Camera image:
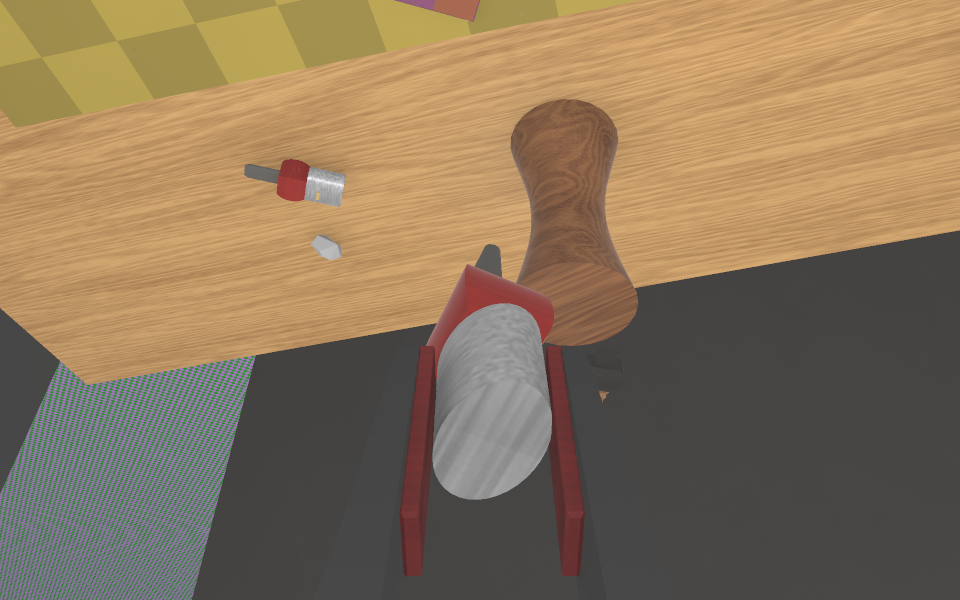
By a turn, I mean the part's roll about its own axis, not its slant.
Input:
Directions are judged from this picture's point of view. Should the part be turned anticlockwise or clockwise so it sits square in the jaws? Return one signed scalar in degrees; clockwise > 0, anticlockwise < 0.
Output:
-24.8

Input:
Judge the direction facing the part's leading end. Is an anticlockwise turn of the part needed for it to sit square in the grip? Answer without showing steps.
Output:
no

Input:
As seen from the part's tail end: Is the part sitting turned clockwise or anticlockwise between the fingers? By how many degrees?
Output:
24.8° clockwise

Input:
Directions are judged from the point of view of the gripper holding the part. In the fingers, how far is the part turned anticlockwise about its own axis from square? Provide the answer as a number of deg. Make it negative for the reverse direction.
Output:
-24.8
